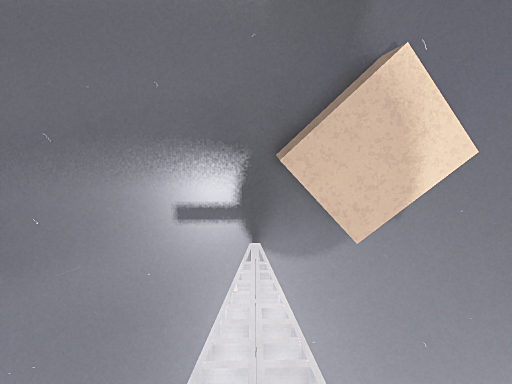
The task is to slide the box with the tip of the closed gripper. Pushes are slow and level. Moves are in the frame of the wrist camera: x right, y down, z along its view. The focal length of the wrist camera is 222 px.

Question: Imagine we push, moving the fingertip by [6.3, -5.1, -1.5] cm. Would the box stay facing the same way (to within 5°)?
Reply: No.

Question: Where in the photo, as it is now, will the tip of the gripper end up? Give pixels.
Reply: [358, 172]
